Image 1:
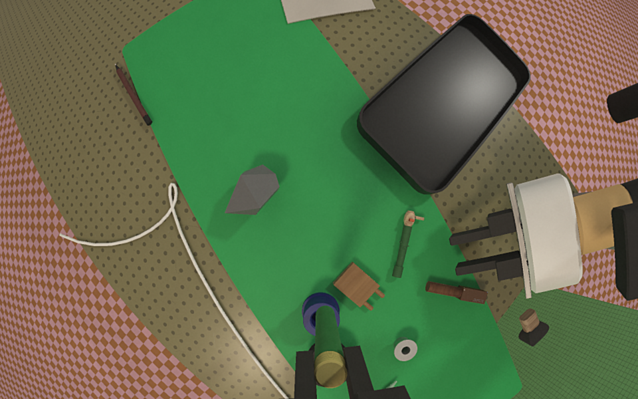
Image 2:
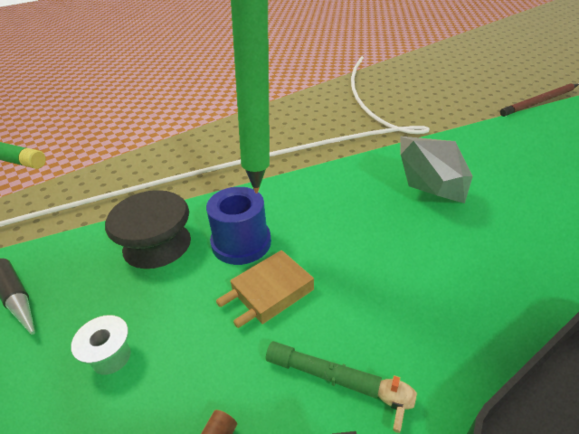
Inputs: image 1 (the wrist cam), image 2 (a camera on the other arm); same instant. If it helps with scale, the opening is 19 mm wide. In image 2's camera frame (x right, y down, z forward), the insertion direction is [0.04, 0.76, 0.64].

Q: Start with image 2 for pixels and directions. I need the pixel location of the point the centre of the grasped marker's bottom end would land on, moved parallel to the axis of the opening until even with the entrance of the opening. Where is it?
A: [258, 207]
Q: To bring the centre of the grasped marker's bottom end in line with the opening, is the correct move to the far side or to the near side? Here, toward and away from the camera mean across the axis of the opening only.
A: far side
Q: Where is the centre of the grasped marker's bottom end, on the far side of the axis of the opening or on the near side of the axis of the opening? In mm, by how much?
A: 7.2 mm to the near side
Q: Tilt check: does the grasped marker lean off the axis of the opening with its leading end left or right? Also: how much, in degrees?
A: 3.6° left
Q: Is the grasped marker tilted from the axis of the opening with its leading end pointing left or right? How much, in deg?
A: 3.6° left
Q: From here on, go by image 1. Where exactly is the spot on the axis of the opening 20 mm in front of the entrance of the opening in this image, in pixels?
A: [322, 327]
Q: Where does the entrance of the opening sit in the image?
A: [321, 320]
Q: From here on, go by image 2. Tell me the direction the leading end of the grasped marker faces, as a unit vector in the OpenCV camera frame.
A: [-0.02, 0.77, 0.64]
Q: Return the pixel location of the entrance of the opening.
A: [235, 203]
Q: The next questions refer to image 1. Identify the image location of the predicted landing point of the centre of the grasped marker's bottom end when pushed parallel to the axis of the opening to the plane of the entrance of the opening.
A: [324, 305]
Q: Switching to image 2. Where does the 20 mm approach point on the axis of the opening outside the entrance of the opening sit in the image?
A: [230, 175]
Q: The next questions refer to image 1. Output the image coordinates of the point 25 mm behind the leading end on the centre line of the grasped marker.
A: [325, 316]
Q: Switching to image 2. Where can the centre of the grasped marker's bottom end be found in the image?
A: [256, 192]
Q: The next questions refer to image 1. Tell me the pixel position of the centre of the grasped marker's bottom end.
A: [324, 309]
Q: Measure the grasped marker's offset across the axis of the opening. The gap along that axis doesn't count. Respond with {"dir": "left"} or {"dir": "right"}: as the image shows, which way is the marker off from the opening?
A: {"dir": "right"}
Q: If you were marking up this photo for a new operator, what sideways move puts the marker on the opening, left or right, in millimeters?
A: Left, 4.1 mm
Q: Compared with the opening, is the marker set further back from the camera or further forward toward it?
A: Further forward
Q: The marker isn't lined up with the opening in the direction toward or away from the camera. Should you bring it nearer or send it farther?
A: Farther
